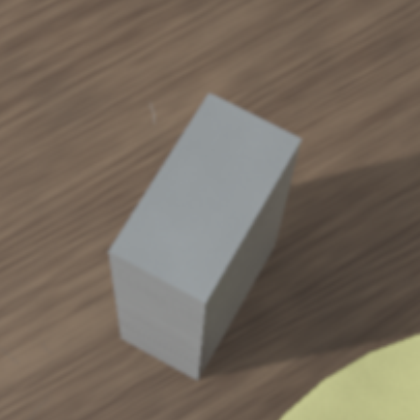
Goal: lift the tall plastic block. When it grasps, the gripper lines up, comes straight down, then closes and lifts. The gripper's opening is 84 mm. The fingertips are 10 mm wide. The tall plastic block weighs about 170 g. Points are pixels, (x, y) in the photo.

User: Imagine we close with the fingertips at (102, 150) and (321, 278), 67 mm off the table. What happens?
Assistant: It's held firmly, and lifts cleanly.
